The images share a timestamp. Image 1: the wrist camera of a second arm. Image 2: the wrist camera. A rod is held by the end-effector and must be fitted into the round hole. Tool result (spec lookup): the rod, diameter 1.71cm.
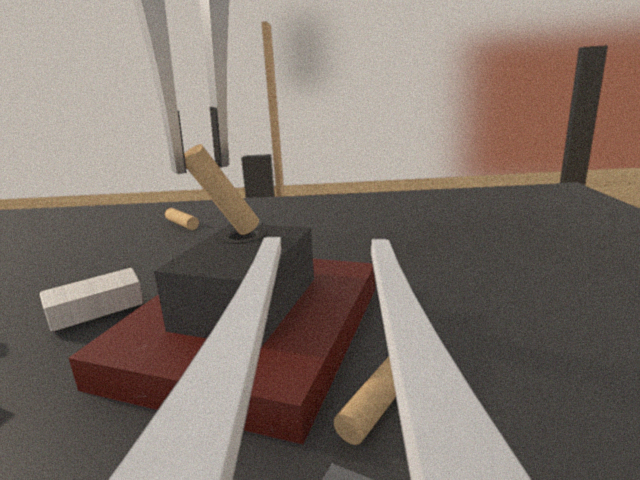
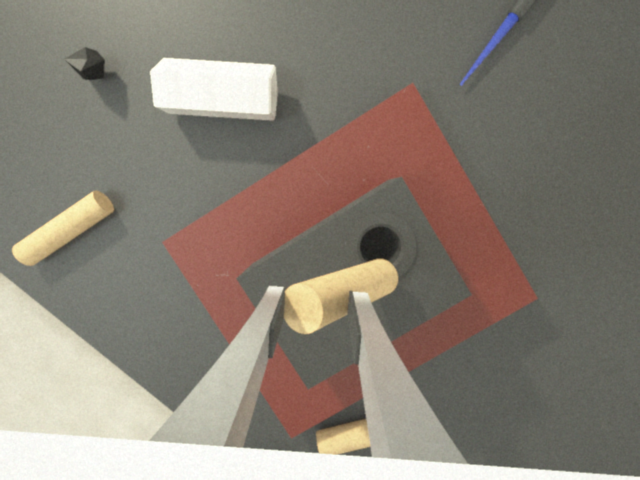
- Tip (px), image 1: (248, 225)
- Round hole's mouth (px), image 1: (242, 234)
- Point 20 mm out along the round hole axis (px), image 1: (239, 208)
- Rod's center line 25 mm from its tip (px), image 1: (228, 200)
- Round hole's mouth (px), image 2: (380, 247)
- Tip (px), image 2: (380, 277)
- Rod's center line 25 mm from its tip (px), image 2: (356, 286)
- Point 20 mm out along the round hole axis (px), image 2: (386, 253)
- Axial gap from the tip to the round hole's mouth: 1.0 cm
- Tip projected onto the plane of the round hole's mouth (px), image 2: (378, 273)
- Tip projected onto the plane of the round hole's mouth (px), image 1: (250, 238)

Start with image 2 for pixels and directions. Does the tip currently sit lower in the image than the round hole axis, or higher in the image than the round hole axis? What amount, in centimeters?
1.3 cm lower

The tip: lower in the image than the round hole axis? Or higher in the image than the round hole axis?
Lower

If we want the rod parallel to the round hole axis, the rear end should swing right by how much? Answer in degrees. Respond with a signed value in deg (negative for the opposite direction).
+31

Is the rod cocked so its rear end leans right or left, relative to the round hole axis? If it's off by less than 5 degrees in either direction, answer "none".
Left

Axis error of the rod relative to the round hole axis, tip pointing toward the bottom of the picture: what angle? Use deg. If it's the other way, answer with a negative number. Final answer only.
+1

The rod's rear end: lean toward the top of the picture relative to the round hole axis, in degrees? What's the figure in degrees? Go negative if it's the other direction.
+1

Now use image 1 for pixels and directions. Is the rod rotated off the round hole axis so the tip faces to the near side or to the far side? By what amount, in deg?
15 degrees to the far side

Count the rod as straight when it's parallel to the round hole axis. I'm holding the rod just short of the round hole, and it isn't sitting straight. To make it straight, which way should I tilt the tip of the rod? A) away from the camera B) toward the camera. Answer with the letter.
B
